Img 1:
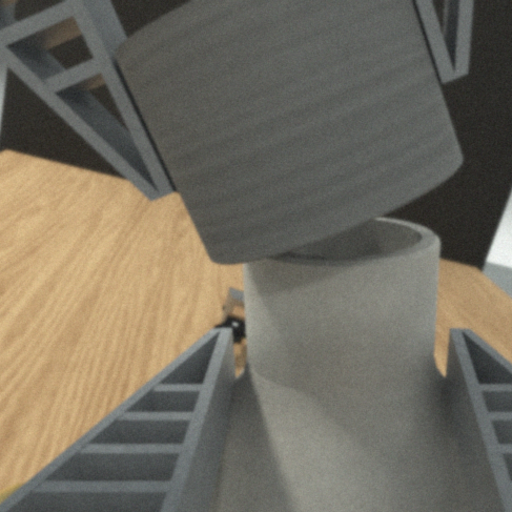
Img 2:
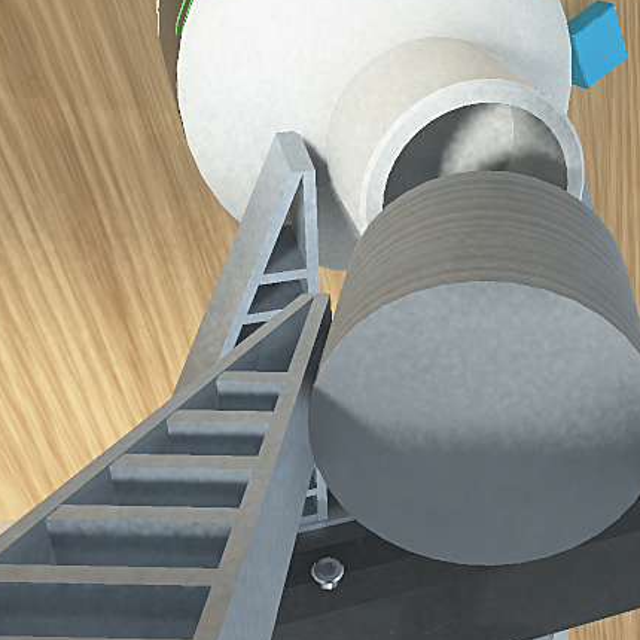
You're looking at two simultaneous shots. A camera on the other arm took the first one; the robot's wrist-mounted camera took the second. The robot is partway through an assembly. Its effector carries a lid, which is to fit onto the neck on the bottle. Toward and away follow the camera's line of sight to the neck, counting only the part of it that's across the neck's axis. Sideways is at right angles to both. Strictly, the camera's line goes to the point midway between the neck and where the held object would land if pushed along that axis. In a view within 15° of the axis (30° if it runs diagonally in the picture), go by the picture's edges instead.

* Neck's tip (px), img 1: (340, 235)
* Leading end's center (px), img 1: (334, 207)
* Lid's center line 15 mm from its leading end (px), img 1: (285, 83)
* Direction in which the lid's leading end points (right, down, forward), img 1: [0.36, 0.88, 0.31]
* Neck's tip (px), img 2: (478, 197)
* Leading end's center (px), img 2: (487, 301)
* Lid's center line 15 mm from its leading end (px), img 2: (485, 378)
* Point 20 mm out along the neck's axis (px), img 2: (551, 281)
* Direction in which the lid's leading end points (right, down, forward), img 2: [0.02, -0.48, 0.88]
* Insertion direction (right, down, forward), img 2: [-0.35, -0.47, 0.81]
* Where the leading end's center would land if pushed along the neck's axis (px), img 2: (469, 277)
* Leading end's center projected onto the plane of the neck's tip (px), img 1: (334, 254)

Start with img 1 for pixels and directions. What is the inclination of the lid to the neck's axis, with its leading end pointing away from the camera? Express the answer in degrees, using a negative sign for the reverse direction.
-1

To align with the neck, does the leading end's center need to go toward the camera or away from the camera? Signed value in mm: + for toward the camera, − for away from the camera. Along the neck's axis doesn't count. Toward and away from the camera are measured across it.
-10.2

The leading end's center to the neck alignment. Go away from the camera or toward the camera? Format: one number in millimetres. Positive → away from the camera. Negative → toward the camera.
+10.2

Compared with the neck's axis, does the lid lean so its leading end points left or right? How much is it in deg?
Right, 21°

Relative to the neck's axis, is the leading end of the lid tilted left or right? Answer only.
Right

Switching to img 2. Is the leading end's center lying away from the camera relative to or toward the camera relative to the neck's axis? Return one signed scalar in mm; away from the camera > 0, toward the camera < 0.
+7.9
